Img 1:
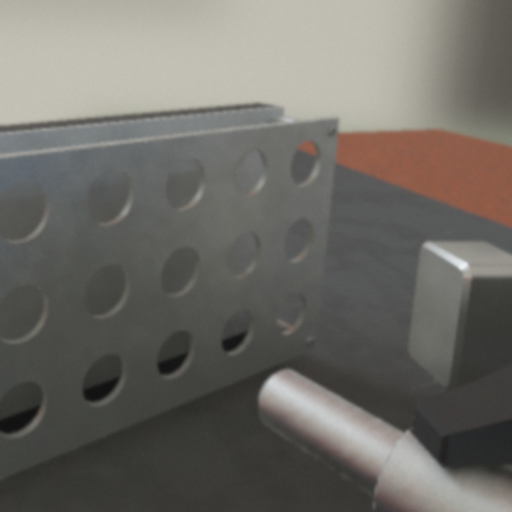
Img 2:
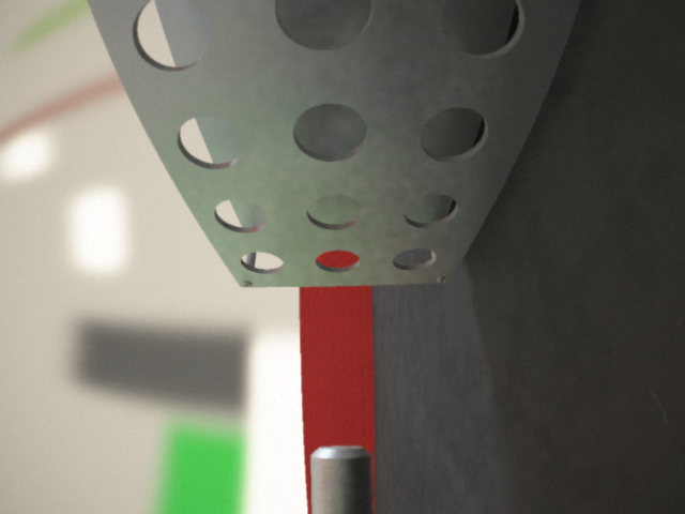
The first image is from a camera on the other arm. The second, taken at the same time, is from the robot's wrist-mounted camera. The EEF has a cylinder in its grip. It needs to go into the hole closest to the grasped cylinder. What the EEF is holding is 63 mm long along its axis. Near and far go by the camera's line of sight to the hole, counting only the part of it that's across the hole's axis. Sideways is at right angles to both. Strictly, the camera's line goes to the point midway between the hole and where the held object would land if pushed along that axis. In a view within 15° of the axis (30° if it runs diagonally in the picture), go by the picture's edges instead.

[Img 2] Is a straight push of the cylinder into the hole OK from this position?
Yes. It's lined up and straight, so slide it straight in.
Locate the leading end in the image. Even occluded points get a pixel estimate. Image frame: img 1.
(273, 394)
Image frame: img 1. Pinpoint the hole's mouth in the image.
(107, 291)
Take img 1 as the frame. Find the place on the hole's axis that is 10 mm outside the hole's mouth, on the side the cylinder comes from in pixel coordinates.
(126, 302)
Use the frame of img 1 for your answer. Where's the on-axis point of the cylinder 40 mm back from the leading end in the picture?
(425, 486)
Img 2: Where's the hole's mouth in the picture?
(335, 213)
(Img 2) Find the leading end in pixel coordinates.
(341, 447)
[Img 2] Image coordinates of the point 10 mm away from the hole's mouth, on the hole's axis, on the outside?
(335, 238)
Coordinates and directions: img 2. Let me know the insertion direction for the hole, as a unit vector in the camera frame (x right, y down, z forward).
[-0.02, -0.86, 0.51]
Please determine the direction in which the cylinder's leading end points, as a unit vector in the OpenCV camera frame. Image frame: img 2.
[-0.02, -0.86, 0.50]
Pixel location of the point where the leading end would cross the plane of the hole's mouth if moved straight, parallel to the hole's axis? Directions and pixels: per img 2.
(337, 213)
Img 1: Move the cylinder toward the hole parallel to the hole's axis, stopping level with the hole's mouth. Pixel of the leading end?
(107, 293)
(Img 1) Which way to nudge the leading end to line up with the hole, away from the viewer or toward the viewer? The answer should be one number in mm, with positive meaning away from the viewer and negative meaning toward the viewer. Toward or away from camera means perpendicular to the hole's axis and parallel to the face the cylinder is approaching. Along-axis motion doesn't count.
-1
